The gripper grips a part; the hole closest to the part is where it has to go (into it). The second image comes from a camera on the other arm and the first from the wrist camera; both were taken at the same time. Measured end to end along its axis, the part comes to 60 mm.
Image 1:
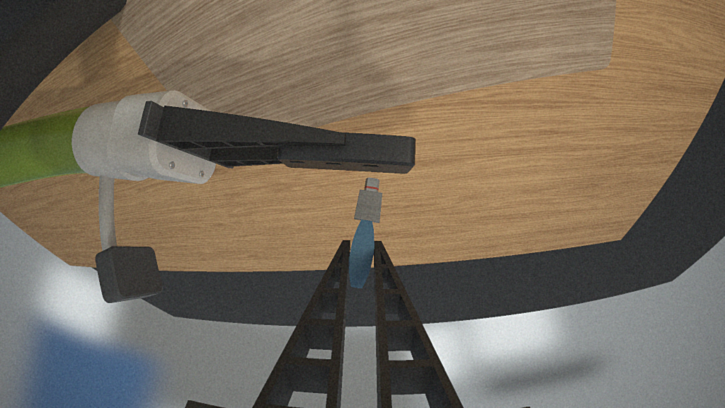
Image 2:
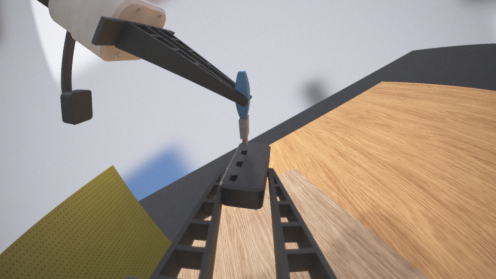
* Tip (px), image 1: (373, 178)
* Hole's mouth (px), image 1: (370, 165)
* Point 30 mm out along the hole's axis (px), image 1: (367, 220)
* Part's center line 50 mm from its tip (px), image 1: (359, 269)
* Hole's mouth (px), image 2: (243, 152)
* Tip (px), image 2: (245, 144)
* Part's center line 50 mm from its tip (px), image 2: (242, 84)
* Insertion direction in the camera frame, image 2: [-0.03, 0.93, 0.37]
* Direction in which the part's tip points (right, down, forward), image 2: [0.04, 0.90, 0.44]
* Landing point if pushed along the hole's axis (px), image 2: (244, 151)
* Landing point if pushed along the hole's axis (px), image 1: (373, 166)

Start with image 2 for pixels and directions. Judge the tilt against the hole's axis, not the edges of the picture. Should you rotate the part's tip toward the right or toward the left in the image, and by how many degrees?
Toward the left, 4°

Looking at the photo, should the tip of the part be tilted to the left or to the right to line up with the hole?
To the left.

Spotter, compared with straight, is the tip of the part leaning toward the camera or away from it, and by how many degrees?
Away from the camera, 5°

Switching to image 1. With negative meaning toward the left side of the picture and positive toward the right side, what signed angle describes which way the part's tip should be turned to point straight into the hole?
-5°

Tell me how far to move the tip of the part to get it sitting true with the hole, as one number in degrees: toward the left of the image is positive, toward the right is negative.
5°
